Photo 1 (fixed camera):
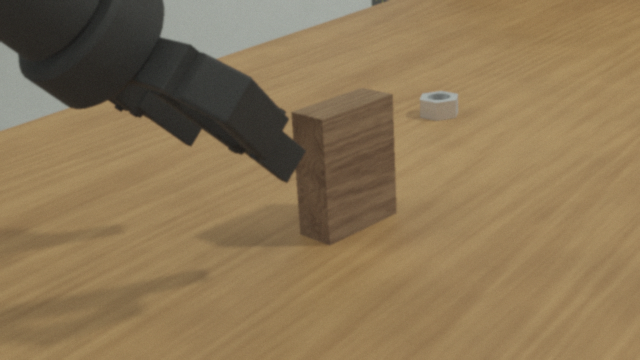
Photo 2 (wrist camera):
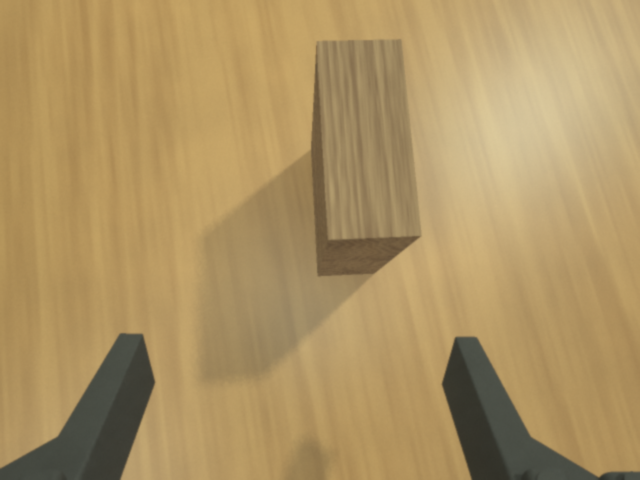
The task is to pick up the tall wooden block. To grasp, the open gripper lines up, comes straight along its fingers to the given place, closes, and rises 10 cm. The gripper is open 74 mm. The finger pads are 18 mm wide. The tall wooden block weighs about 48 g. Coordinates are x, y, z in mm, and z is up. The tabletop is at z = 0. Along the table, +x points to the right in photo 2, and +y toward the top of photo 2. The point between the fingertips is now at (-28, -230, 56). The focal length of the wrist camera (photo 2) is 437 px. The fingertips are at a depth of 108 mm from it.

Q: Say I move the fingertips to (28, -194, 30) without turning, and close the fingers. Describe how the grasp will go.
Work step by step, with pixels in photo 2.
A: Open fingertips: (361, 239) and (584, 243)
Their height above the table: 30 mm
Way in: a finger hits the tall wooden block at (352, 251).
Answer: A finger hits the tall wooden block on the way in.

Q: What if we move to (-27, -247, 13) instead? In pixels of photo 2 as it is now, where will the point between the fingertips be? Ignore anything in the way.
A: (304, 405)

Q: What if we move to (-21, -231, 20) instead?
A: (322, 354)
